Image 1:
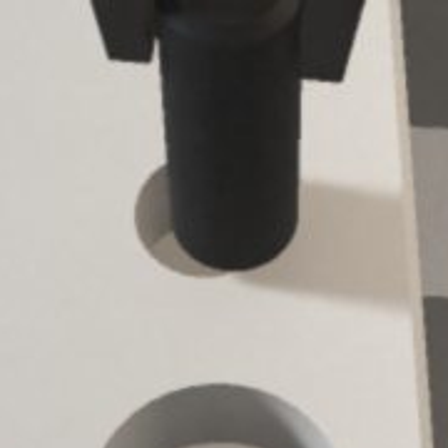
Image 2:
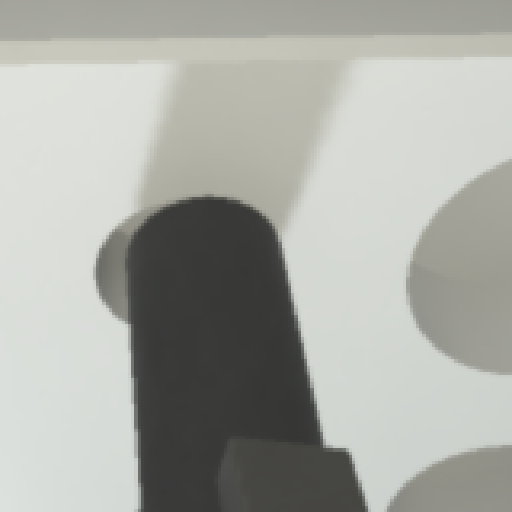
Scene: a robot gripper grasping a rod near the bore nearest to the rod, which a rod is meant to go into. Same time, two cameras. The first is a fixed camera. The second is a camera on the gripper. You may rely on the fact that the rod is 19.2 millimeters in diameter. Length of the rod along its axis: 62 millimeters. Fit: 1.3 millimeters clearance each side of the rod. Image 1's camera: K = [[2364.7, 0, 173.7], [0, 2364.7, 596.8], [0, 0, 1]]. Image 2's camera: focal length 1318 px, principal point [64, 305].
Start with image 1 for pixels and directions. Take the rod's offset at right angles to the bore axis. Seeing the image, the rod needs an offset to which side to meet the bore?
The left
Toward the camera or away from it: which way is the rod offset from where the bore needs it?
Toward
